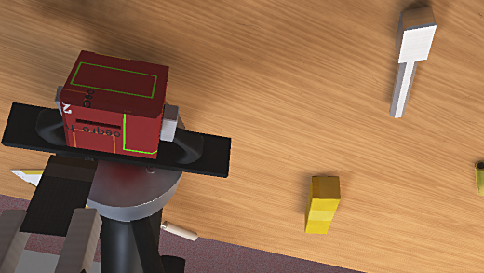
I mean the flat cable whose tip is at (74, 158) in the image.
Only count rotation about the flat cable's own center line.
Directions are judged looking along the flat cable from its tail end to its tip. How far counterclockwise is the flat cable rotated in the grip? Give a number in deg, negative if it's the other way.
-14
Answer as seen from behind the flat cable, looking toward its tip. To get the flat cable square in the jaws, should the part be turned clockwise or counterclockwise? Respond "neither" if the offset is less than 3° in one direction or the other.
Counterclockwise
